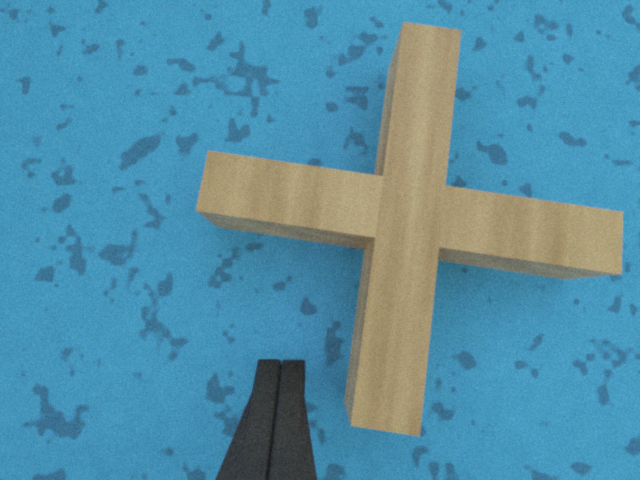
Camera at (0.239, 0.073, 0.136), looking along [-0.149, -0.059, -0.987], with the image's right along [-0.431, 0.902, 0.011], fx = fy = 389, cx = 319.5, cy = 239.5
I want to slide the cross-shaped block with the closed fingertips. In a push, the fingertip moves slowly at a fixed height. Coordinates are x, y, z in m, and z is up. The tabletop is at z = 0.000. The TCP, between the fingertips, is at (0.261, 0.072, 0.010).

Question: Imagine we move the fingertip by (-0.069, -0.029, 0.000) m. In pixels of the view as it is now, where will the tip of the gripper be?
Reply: (295, 138)

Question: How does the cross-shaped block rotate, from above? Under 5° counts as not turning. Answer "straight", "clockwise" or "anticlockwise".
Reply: clockwise
